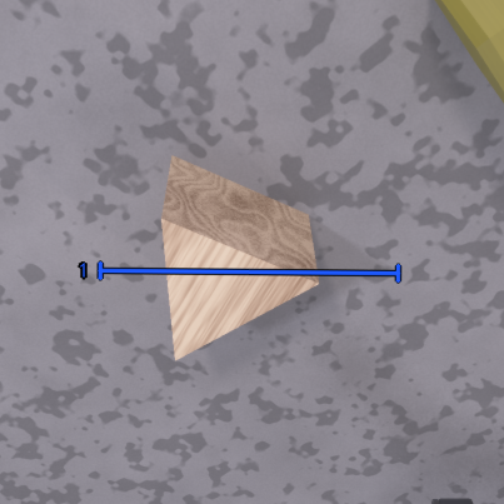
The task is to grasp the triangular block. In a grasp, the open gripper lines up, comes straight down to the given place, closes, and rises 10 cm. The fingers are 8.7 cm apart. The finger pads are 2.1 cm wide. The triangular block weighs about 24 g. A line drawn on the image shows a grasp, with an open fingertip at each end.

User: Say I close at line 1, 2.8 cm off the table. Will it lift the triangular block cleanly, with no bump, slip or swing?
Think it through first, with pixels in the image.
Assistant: Open fingertips: (100, 270) and (398, 273)
Way in: clear.
The fingers overlap it by 0.8 cm from their tips.
Width at the pads: 4.2 cm
Once gripped, the pads press on it head-on.
Weight: about 24 g
Center of mass: (219, 253), 0.5 cm horizontally from the middle of where it's gripped
The pads can hold that.
Answer: Yes
